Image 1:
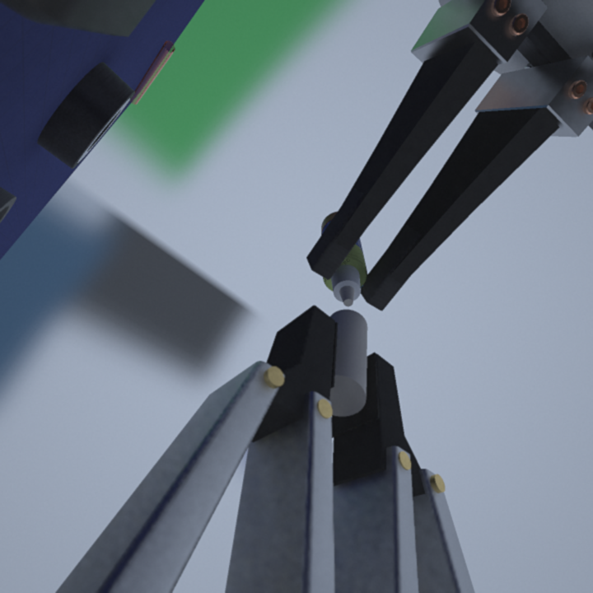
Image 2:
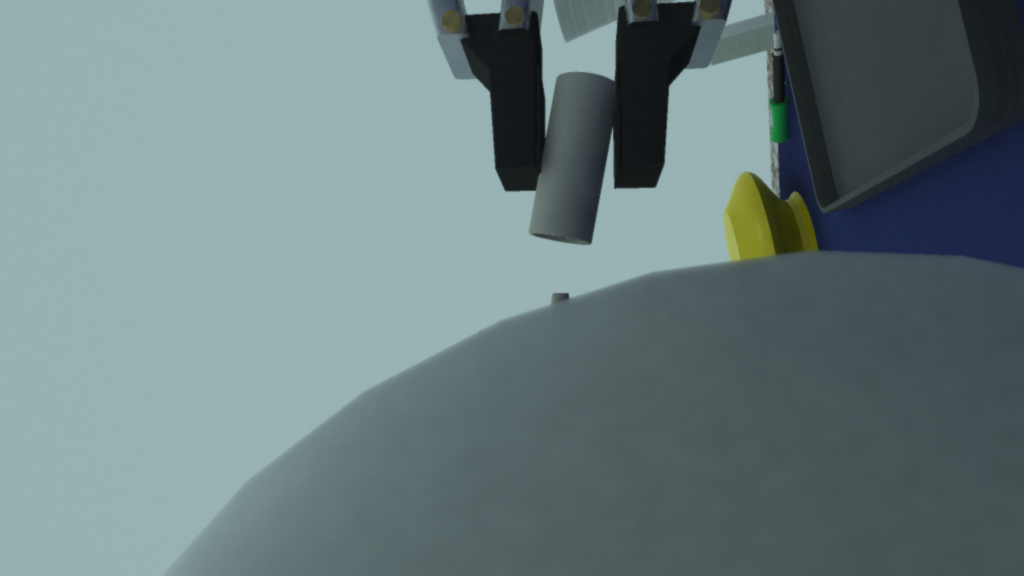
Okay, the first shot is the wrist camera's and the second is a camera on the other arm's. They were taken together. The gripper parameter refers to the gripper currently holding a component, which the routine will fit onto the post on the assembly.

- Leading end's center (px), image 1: x=346, y=326
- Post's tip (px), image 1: x=348, y=302
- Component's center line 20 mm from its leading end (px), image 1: x=343, y=358
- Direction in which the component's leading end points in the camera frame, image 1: [0.19, -0.46, 0.87]
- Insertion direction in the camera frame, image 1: [0.05, -0.59, 0.81]
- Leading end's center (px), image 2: x=559, y=239
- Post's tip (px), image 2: x=560, y=293
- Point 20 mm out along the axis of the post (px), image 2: x=558, y=208
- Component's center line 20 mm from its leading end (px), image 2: x=574, y=156
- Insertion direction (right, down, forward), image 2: [0.02, 1.00, -0.03]
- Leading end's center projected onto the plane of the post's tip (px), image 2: x=560, y=293
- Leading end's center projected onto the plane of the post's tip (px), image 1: x=344, y=305
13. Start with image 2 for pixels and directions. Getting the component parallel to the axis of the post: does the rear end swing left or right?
Left
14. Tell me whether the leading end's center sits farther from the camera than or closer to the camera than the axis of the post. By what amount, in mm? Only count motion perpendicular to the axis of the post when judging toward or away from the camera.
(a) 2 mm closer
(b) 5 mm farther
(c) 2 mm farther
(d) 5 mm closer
c
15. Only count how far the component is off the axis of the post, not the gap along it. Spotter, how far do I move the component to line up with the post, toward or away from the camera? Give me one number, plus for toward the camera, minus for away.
+2 mm
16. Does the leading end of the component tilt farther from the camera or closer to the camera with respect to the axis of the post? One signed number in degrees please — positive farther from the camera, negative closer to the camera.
+1
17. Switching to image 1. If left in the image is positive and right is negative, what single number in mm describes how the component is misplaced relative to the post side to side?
+2 mm
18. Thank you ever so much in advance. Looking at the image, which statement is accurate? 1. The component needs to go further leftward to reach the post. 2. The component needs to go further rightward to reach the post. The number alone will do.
2
